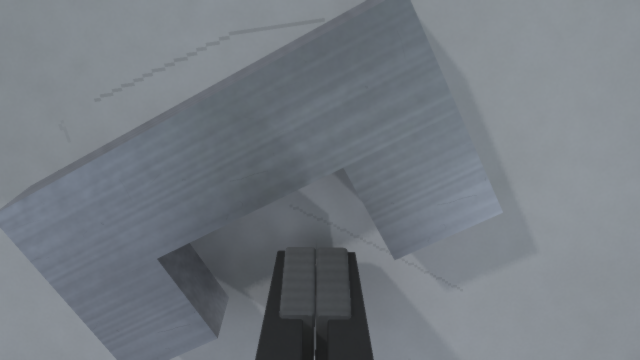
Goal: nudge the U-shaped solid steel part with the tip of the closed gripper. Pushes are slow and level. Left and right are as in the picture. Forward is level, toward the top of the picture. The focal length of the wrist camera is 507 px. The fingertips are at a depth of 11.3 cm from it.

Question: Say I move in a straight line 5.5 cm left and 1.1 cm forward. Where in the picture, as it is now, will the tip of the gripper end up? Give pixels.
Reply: (59, 245)

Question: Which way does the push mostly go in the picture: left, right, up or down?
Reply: left

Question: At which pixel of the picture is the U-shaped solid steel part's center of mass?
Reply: (241, 184)

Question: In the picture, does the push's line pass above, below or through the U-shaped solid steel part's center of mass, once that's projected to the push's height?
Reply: Below it

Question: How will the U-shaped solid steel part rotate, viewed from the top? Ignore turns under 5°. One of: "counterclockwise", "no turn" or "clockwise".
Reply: clockwise
